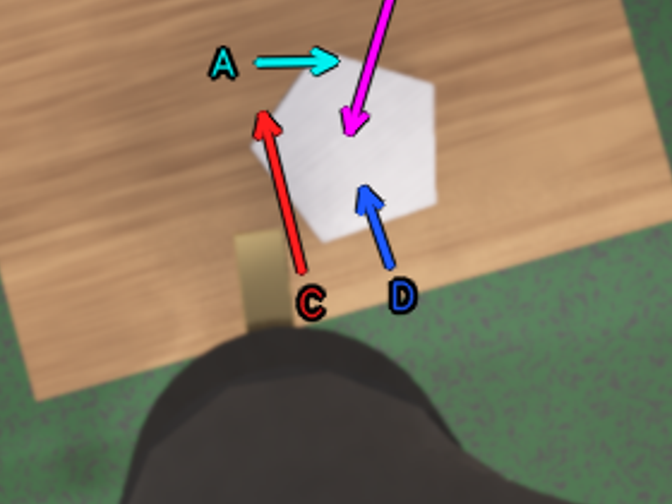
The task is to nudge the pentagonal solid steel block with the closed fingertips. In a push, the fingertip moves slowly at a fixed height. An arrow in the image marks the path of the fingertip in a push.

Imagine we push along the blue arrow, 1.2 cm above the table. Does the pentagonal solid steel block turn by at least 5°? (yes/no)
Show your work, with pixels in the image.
The push goes from (390, 265) to (363, 190).
In the image, it goes mostly up.
The center of mass is at (348, 144).
The push's line passes through the center of mass.
Pushing up, through the center of mass, slides it with almost no turn.
Answer: no
